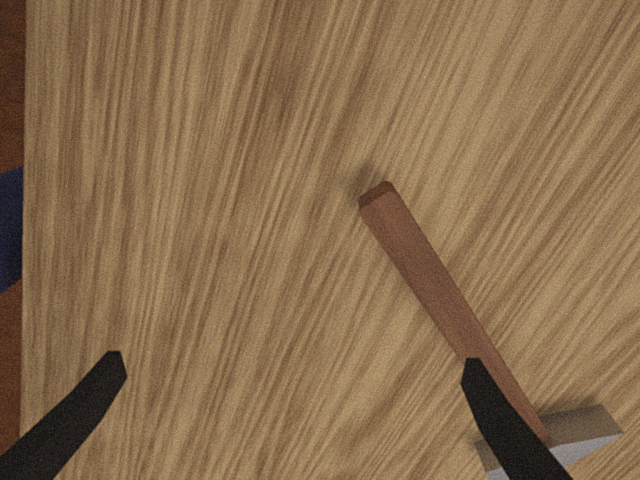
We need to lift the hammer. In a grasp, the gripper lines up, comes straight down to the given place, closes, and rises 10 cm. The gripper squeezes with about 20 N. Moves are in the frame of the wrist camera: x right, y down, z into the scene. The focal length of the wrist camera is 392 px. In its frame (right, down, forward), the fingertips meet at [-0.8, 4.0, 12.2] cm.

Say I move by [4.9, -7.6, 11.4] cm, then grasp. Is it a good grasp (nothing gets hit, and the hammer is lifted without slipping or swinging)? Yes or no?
No

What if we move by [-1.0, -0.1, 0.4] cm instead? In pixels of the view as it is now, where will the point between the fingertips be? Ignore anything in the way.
[264, 359]

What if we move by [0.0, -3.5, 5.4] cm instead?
[301, 251]

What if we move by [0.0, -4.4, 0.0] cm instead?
[293, 227]
